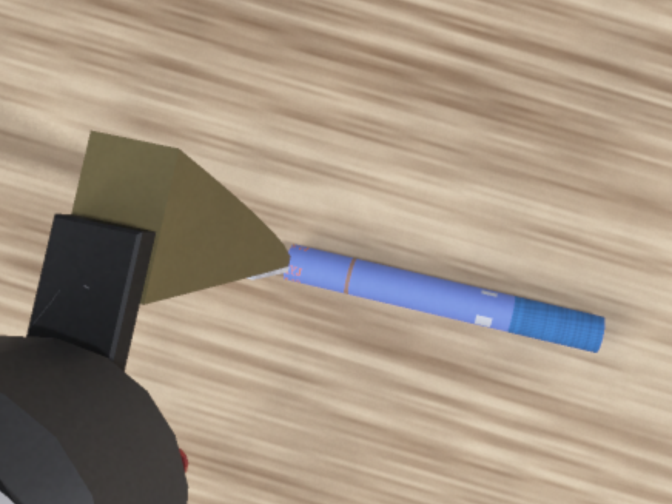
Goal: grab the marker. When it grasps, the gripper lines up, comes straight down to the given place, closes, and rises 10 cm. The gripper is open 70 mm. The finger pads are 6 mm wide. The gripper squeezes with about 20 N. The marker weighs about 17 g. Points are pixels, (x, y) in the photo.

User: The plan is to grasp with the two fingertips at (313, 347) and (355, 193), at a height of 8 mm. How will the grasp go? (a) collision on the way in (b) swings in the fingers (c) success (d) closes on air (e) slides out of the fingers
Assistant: c
